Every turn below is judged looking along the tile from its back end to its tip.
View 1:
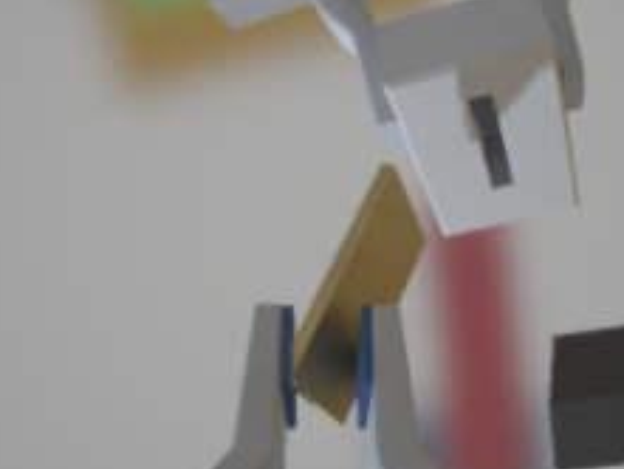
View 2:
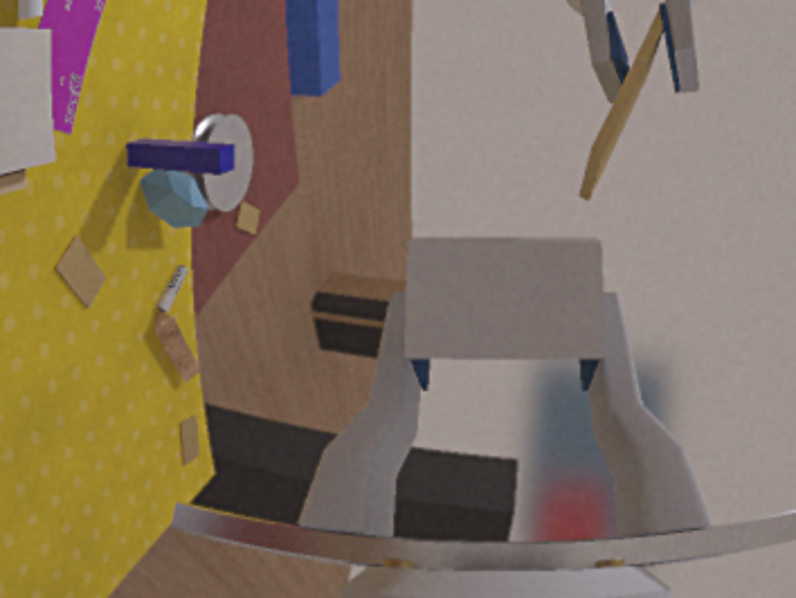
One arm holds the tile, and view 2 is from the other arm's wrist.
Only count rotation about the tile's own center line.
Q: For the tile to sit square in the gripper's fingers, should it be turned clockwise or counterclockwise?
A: clockwise

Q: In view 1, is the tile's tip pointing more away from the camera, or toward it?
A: away
